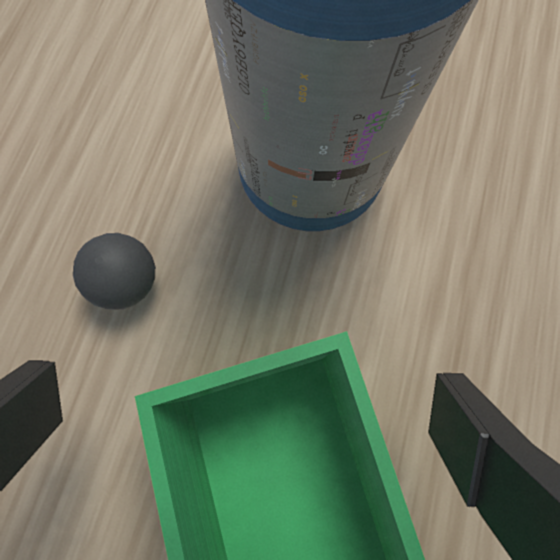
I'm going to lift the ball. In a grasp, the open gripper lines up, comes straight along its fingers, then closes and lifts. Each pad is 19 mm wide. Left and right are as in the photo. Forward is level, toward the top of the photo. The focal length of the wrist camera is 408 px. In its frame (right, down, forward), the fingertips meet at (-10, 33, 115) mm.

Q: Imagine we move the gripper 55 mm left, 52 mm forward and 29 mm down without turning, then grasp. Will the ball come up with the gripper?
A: Yes
